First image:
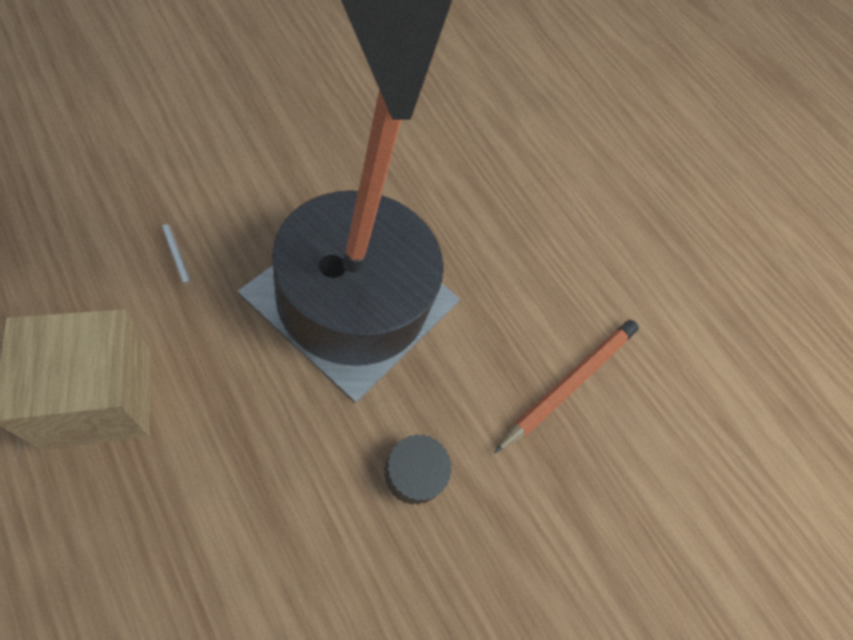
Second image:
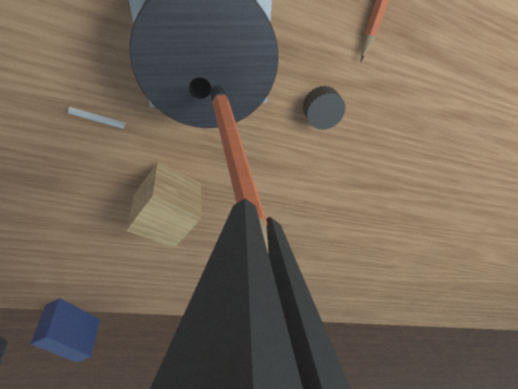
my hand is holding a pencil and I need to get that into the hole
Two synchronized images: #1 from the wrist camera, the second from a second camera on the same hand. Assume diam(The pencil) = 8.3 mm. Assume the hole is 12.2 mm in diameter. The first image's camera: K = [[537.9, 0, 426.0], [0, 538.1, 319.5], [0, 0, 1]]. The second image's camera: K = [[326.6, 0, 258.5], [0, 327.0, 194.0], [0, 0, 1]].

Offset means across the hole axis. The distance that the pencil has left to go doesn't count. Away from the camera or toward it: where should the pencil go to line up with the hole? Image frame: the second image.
Away from it
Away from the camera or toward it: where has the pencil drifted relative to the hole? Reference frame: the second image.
Toward it
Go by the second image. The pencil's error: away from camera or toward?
Toward the camera.
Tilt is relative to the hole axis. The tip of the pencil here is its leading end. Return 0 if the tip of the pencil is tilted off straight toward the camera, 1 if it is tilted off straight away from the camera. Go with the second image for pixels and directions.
0
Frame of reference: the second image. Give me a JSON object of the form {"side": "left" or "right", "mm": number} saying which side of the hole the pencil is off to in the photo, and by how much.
{"side": "right", "mm": 9.2}
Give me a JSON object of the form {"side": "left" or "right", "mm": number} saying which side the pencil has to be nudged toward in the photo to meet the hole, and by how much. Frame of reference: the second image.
{"side": "left", "mm": 9.2}
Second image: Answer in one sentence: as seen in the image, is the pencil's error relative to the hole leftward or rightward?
Its error is rightward.
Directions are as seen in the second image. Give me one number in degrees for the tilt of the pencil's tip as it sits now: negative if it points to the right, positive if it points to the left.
+4°
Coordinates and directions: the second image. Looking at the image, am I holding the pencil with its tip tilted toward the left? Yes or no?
Yes
